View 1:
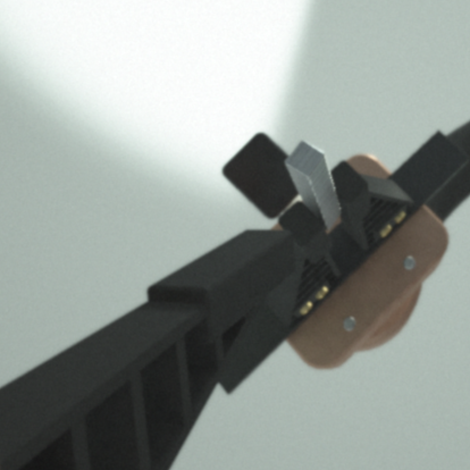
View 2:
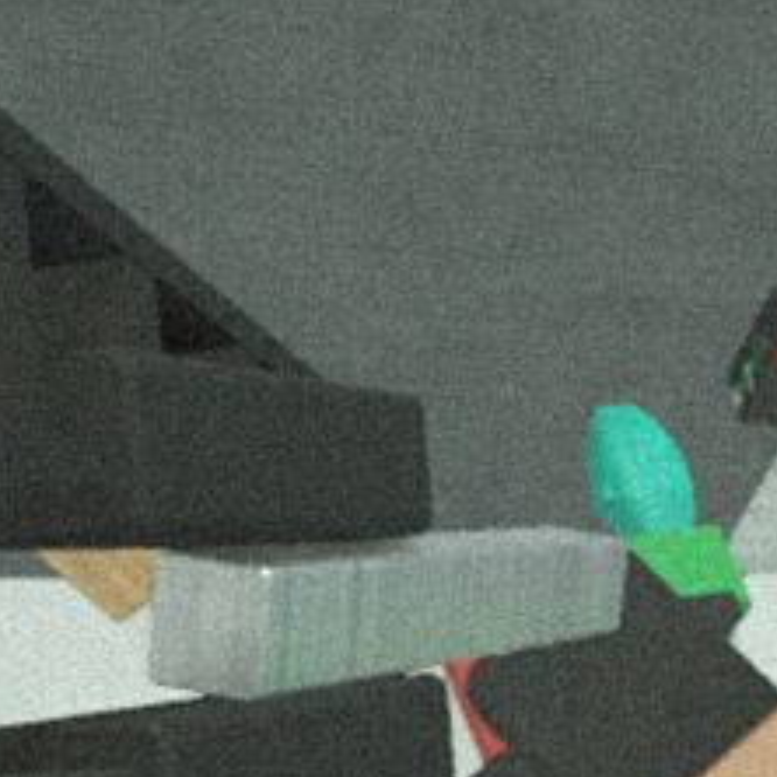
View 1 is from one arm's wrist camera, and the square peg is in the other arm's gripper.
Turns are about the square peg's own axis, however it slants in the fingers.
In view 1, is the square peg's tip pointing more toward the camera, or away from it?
toward

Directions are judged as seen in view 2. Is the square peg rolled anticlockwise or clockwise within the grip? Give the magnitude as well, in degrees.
clockwise, 12.8°

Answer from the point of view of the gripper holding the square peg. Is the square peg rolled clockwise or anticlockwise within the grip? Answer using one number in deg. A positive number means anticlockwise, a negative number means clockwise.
-12.8

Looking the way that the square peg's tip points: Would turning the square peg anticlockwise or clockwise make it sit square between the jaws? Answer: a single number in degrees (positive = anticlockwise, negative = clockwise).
12.8
